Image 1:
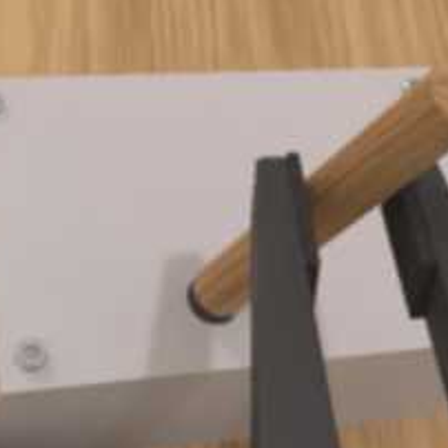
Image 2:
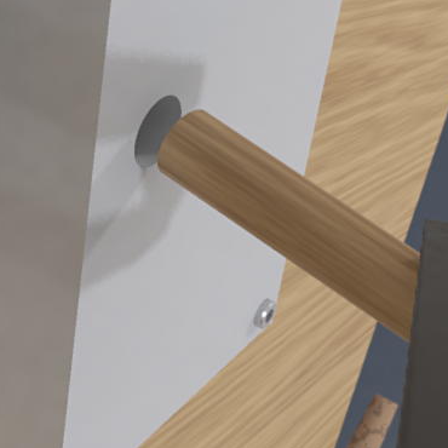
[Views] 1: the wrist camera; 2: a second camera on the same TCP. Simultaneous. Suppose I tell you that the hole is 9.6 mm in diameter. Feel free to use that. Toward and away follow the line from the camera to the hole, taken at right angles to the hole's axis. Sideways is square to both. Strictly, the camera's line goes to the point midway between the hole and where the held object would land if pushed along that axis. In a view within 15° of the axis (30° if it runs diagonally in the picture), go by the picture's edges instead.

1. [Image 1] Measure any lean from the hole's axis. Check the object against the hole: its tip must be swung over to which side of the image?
Right

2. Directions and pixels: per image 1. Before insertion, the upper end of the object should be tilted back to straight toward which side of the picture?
Left

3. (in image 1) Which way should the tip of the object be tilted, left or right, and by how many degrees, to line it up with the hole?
Right, 9 degrees
